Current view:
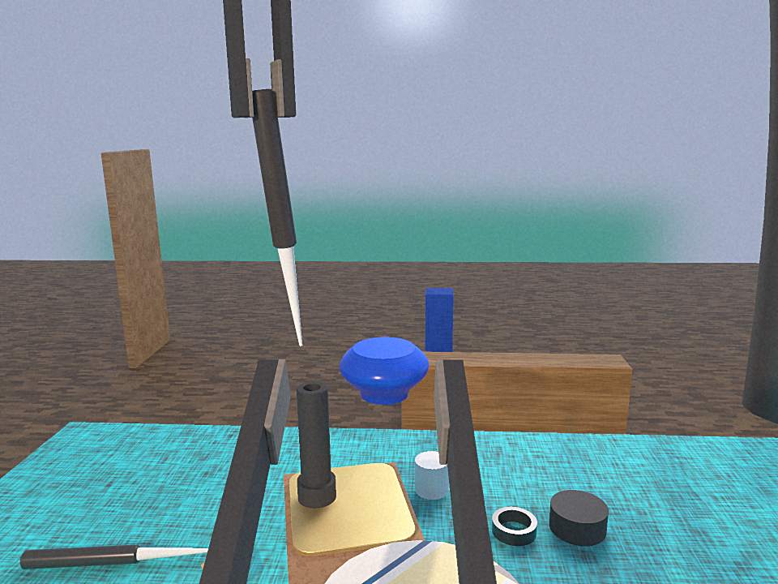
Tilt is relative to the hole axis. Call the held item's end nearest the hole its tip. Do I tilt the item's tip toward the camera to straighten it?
Yes.
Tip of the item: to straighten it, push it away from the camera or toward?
Toward
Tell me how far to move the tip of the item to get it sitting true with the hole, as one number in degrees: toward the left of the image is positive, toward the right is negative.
6°
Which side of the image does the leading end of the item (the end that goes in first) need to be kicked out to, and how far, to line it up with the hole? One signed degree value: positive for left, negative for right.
6°
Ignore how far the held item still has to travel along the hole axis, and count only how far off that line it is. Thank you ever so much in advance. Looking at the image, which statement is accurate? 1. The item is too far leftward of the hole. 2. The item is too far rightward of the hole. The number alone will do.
1
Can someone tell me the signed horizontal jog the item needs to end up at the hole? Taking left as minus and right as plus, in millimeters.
+4.0 mm
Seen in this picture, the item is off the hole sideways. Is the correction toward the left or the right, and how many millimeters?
Toward the right, 4.0 mm
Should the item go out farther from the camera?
No
